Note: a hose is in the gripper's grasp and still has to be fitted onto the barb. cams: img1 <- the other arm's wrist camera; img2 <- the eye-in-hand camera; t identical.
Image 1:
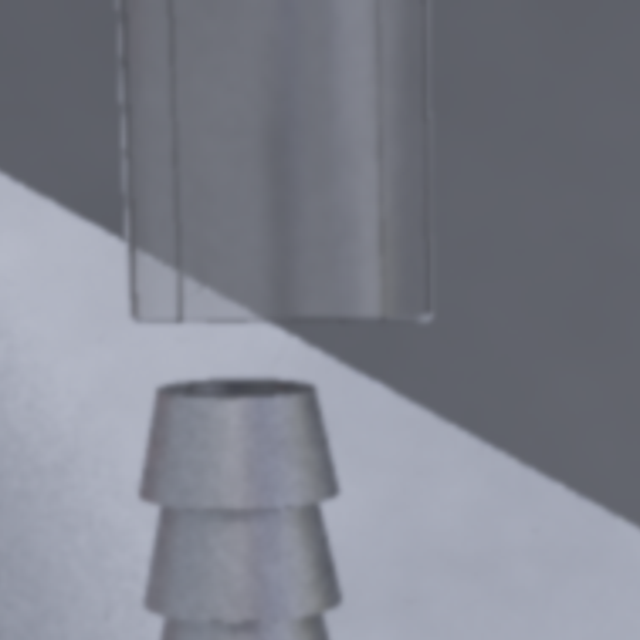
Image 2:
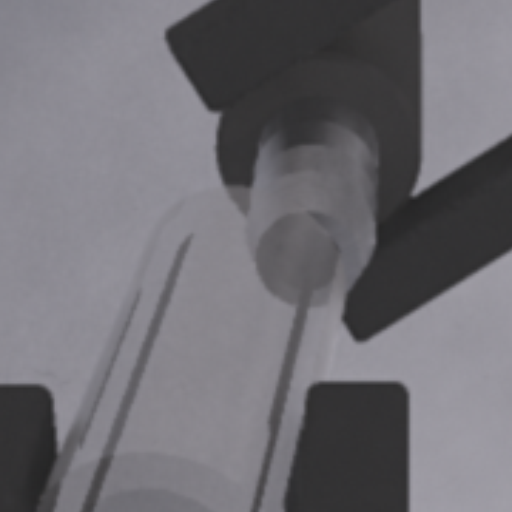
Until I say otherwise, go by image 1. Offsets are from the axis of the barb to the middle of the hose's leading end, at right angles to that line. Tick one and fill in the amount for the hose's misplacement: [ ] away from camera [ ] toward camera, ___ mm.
Away from camera, 4.1 mm

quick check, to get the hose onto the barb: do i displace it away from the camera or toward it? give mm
toward the camera, 4.1 mm

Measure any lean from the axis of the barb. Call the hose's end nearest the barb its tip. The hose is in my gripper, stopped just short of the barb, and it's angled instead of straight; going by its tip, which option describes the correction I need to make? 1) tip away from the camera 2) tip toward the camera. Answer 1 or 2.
1

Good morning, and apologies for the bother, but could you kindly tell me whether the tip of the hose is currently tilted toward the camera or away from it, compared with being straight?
Toward

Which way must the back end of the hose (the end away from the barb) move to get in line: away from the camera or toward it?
Toward it

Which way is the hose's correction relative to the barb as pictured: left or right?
Left
